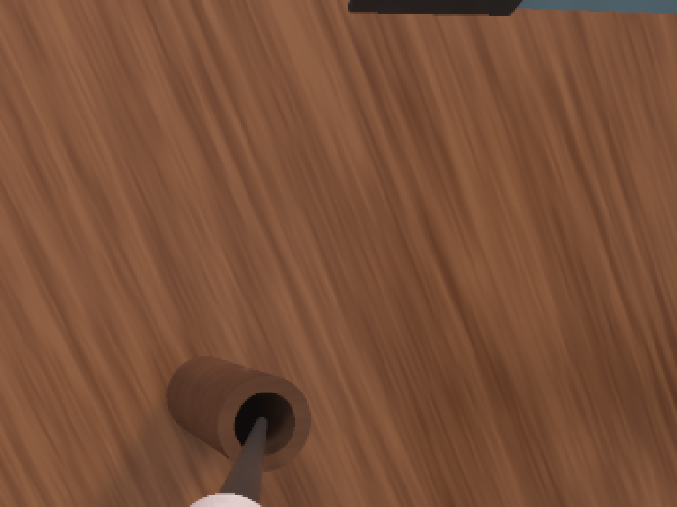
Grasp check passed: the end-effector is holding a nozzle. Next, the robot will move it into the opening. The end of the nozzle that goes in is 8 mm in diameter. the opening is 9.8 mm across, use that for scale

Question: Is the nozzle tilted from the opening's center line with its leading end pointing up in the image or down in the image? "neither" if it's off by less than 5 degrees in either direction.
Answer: Up

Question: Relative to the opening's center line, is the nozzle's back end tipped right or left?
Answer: Left

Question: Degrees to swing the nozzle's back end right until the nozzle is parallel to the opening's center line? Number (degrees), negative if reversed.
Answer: 17
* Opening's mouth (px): (264, 424)
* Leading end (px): (262, 421)
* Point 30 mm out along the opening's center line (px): (314, 448)

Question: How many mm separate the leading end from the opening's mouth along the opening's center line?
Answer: Hard to tell when looking along the axis: roughly 0 to 17 mm. A side view would settle it.
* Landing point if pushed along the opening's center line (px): (261, 421)
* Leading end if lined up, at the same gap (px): (265, 424)
